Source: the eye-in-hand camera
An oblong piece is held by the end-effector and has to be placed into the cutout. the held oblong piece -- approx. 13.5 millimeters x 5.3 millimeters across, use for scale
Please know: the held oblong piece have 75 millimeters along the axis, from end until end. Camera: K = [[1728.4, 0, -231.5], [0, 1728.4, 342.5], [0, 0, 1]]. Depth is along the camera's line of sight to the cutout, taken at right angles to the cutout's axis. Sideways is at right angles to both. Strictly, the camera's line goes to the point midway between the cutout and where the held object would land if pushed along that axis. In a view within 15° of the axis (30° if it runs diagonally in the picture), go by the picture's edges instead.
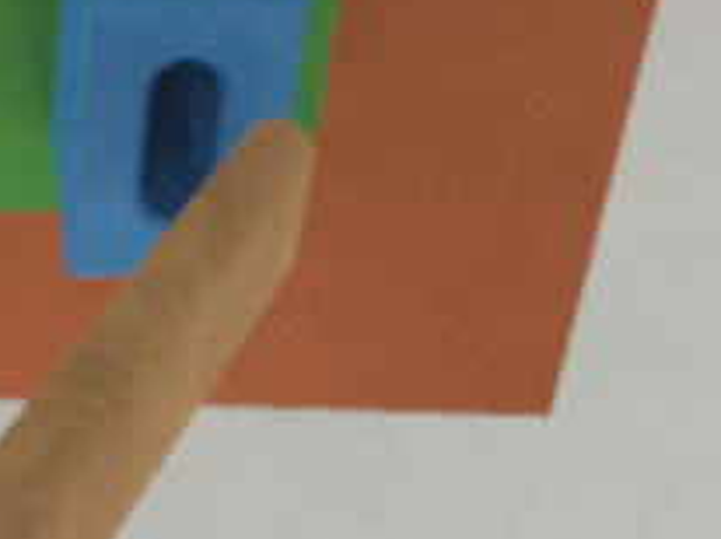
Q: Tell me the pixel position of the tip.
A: [268, 201]
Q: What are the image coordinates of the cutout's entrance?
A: [181, 144]
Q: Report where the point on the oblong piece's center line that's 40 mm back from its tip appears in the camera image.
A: [69, 476]
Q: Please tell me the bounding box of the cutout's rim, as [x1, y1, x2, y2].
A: [140, 62, 223, 222]
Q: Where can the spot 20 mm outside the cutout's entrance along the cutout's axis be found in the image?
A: [212, 271]
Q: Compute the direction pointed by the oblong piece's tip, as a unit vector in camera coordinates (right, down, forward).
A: [0.50, -0.45, 0.74]
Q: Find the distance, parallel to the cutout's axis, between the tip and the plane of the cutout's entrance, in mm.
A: 7.1 mm
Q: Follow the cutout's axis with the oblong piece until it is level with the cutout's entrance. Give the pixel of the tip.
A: [254, 160]
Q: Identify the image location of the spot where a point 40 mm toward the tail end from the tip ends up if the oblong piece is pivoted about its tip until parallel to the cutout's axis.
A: [377, 537]
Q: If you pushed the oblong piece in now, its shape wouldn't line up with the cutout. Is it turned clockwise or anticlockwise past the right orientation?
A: It's turned clockwise past it.
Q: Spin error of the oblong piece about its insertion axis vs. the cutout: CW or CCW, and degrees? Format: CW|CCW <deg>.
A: CW 2
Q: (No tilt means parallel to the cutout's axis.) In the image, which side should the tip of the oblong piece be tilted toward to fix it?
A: Left
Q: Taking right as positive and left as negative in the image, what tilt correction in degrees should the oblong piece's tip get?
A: -22°
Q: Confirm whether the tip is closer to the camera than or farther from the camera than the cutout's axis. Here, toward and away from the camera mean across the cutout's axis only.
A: farther
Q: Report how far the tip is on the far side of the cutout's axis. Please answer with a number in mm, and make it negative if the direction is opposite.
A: 3.1
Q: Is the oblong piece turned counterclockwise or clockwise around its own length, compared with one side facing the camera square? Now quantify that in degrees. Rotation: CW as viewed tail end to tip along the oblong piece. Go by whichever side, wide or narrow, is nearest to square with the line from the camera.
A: counterclockwise, 22°
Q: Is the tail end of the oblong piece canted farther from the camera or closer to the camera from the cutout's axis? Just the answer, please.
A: closer
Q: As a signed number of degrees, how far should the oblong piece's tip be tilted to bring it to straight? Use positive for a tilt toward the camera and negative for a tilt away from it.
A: +10°
